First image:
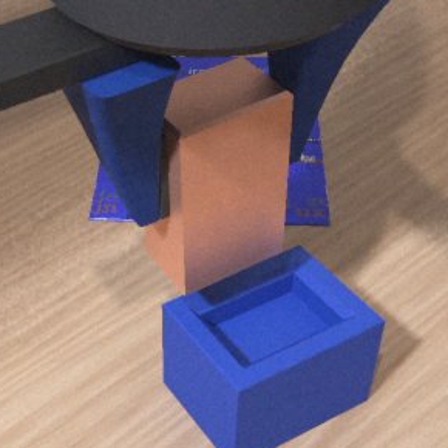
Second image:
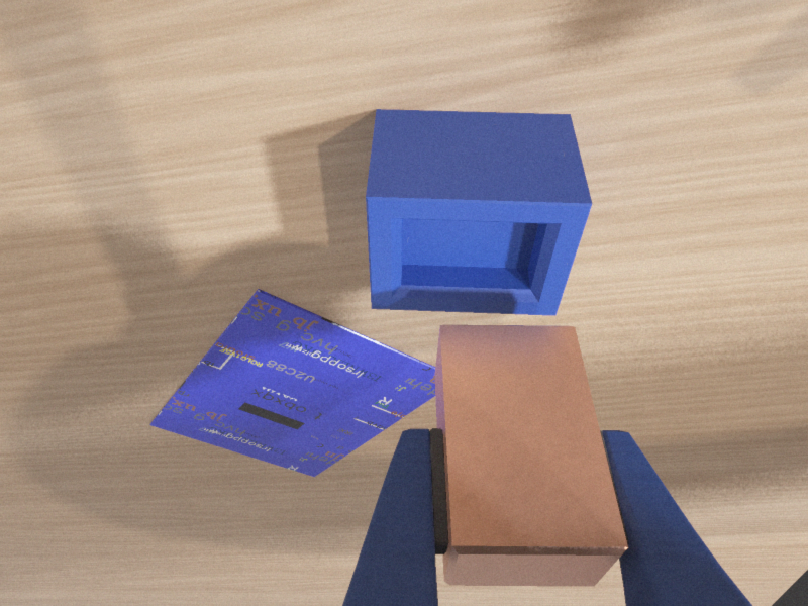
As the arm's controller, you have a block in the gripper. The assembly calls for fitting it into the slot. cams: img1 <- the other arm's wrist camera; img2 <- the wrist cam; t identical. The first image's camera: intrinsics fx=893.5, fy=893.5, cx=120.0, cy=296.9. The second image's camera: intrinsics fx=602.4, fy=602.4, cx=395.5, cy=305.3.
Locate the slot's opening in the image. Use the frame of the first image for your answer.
(271, 311)
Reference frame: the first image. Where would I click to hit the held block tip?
(213, 254)
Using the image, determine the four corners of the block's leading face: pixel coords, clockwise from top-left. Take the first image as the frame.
(151, 255), (238, 217), (276, 253), (186, 295)
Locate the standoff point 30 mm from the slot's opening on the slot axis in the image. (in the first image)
(281, 213)
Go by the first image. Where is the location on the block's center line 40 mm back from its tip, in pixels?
(213, 113)
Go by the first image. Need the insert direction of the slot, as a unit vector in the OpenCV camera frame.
[0.05, 0.72, 0.69]
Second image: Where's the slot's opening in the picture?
(470, 263)
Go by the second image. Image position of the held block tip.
(500, 348)
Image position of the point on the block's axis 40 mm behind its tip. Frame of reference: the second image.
(526, 540)
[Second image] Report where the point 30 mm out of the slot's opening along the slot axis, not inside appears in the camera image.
(475, 387)
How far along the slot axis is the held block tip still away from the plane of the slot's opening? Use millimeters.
11 mm
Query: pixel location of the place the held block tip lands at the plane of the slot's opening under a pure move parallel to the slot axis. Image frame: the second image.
(497, 308)
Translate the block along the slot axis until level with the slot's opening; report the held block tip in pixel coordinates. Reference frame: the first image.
(212, 288)
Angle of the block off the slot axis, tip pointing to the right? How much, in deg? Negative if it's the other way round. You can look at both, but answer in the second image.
-3
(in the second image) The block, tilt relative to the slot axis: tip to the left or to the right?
left
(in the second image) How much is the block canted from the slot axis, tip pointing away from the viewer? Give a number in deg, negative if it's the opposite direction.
0
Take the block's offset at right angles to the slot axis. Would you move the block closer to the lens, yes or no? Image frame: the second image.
Yes
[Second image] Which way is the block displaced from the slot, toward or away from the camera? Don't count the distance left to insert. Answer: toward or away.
away
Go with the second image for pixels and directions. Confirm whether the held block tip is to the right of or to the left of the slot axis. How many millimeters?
right, 5 mm
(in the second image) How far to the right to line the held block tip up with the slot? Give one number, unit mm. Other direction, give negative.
-5
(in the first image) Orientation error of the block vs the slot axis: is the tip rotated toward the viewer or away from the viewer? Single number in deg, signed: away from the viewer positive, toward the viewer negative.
+2
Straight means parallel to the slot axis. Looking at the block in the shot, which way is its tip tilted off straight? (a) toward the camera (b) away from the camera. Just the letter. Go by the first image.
b
